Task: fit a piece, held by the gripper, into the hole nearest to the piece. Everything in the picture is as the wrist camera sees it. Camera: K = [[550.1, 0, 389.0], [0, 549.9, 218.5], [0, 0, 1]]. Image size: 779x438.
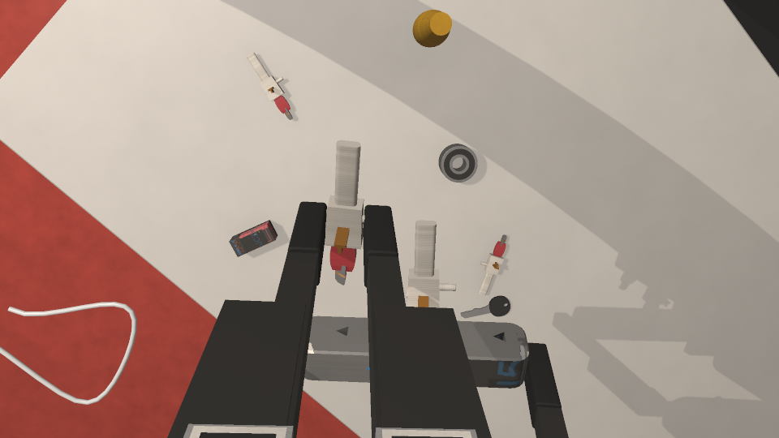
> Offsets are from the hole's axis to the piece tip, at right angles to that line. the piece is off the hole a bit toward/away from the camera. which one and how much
toward, 4 mm

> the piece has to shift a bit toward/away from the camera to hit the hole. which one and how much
away, 4 mm

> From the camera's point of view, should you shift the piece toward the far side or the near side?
The far side

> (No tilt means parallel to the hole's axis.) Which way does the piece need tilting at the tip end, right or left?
Right

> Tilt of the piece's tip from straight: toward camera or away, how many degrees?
Away, 7°

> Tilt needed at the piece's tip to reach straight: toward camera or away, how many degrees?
Toward, 7°
